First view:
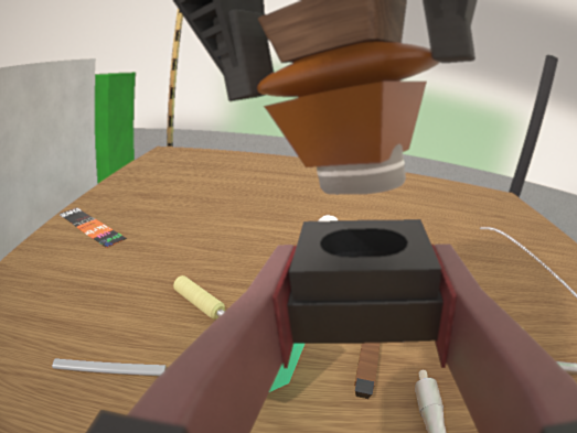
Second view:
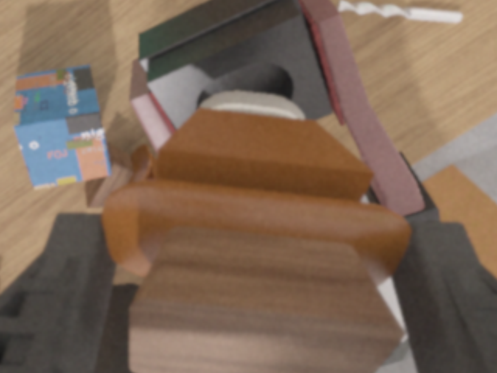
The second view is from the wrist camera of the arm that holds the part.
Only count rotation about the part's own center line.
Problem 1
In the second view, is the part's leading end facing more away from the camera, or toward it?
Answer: away
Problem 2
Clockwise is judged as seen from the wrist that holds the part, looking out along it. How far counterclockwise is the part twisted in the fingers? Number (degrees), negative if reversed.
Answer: -8
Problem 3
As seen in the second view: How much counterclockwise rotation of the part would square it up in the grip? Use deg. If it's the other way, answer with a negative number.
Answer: 8
